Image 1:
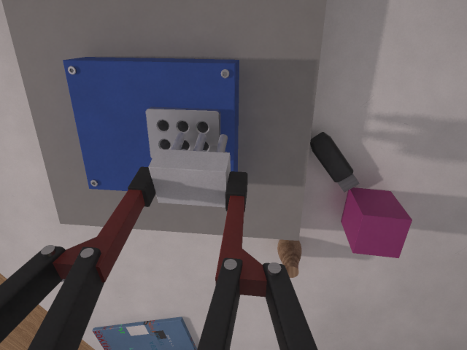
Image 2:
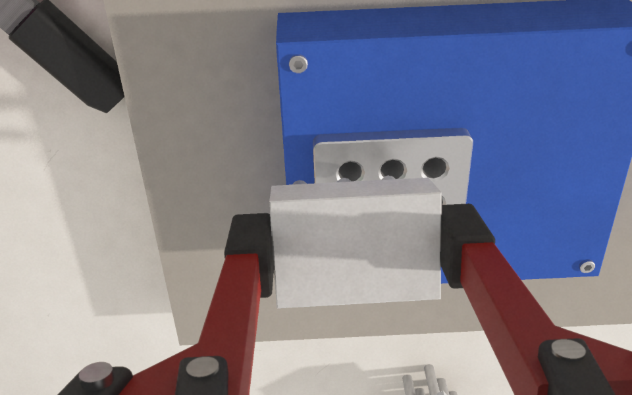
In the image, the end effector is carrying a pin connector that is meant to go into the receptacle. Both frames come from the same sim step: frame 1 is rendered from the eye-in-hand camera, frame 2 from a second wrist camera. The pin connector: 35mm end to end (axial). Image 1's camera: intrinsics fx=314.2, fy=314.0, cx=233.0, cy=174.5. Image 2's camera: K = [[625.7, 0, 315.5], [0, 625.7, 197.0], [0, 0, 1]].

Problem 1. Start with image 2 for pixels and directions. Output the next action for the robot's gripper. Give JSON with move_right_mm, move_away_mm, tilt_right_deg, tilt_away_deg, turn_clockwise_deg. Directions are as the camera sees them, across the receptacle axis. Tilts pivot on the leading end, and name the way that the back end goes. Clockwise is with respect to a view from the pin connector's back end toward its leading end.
{"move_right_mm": 13.9, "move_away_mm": 3.7, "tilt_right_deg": -4, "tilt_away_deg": 18, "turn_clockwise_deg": 0}
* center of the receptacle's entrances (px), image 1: [183, 136]
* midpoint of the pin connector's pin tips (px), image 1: [203, 145]
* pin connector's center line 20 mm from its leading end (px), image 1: [196, 168]
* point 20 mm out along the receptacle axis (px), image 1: [174, 147]
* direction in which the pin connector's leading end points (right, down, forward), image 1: [0.12, -0.68, 0.73]
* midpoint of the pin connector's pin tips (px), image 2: [344, 207]
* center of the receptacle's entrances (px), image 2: [391, 189]
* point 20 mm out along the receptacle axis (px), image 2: [402, 230]
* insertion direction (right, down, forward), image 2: [-0.03, -0.55, 0.83]
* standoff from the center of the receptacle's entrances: 10 mm
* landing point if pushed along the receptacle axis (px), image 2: [342, 187]
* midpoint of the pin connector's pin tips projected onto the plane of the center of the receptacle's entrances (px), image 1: [206, 139]

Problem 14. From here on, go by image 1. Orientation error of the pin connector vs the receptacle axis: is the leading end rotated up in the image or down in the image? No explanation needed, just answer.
up
